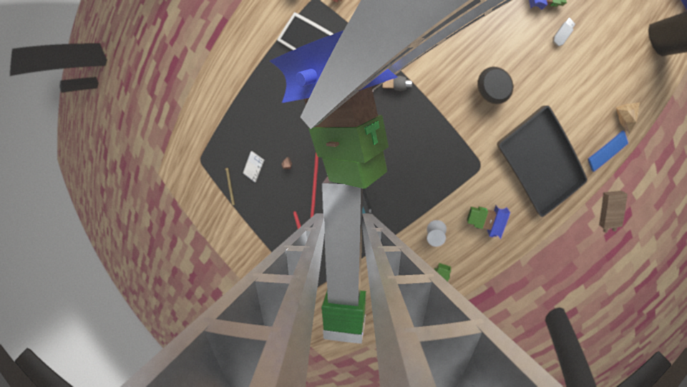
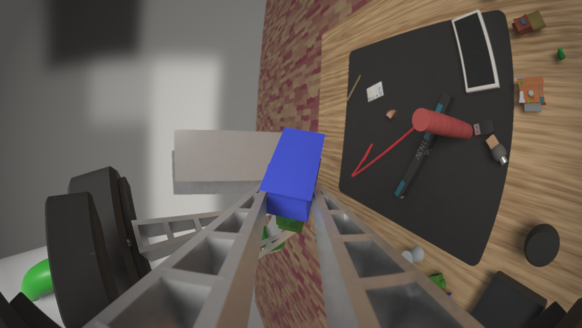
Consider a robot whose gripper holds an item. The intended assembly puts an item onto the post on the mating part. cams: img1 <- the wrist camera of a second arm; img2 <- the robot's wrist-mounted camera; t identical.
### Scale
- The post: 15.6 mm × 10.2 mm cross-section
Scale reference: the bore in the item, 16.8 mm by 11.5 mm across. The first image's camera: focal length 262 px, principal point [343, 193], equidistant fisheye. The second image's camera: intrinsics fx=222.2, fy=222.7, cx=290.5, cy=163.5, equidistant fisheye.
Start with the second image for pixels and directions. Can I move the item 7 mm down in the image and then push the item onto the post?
Not yet. That move goes the wrong way. Tilt the item's rear end 14° right and 7° down in the image, pivoting on its leading end. Turn it 36° counterclockwise, as seen from its rear end. Shift the item 7 mm up in the image. Then guide it straight on.
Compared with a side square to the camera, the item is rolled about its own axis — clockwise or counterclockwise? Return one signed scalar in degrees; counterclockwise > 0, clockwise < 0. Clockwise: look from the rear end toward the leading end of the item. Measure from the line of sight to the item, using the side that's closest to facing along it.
-11
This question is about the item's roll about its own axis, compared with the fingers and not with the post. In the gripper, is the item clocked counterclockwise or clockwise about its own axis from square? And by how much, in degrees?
Clockwise, 13°
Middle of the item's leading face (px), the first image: [357, 176]
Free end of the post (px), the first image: [343, 180]
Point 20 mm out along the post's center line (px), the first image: [342, 132]
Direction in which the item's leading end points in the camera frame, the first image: [0.24, 0.85, 0.46]
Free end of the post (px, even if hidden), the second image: [291, 209]
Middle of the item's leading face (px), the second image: [293, 217]
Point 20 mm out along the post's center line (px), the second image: [300, 195]
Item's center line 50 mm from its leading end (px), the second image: [295, 163]
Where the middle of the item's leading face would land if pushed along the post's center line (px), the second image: [292, 218]
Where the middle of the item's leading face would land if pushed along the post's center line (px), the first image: [357, 182]
